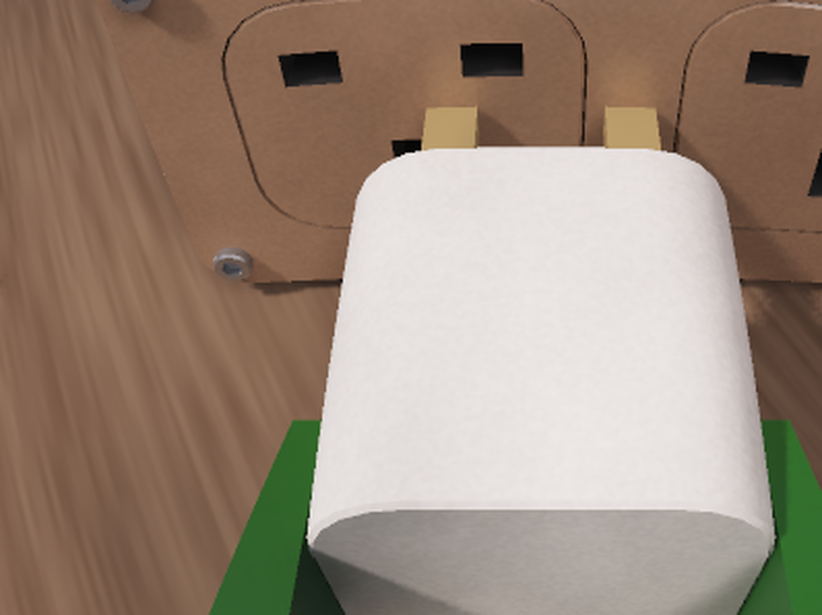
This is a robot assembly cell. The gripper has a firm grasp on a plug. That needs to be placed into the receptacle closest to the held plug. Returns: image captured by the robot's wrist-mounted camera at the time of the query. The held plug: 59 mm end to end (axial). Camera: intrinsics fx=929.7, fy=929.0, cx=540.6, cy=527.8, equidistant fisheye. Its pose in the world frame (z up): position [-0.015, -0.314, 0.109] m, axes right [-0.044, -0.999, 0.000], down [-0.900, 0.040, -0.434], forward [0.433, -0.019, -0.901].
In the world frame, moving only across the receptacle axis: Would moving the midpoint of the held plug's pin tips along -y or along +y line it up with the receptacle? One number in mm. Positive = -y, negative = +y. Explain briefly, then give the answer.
Move right ≈ -17.6 mm, along [-0.04, -0.99, -0.10]
Move to the far side ≈ -7.0 mm, along [0.00, 0.10, -0.99]
y: -17.6 × -0.99 + -7.0 × 0.1 = 16.7 mm
Final answer: -16.7
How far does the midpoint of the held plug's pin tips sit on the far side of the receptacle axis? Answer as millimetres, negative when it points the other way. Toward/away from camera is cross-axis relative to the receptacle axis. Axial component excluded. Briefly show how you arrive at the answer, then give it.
Leading end at (541, 170), receptacle at (408, 122)
Gap along the axis ≈ 0.2 mm
Pushed straight in, it lands at (541, 169)
Its miss has a component of 39.7 px to the far side
Scale that way ≈ 5.69 px/mm
Offset = 39.7 / 5.69 = 7.0 mm
Final answer: 7.0
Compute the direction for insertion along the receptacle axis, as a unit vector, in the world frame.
[1.00, -0.04, 0.00]
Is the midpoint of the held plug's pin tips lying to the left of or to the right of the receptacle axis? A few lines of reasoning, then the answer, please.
Leading end at (541, 170), receptacle at (408, 122)
Gap along the axis ≈ 0.2 mm
Pushed straight in, it lands at (541, 169)
Its miss has a component of 136.2 px right
Scale that way ≈ 7.73 px/mm
Offset = 136.2 / 7.73 = 17.6 mm
Final answer: right
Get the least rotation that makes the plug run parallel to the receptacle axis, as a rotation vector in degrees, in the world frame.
[0, 0, 0]
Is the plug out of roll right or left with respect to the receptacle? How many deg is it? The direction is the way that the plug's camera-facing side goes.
0°
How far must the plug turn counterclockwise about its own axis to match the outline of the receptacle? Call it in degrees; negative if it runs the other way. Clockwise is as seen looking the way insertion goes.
0
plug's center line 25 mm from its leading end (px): (541, 314)
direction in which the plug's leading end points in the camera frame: [0.00, -0.90, 0.43]
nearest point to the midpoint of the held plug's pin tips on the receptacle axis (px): (408, 123)
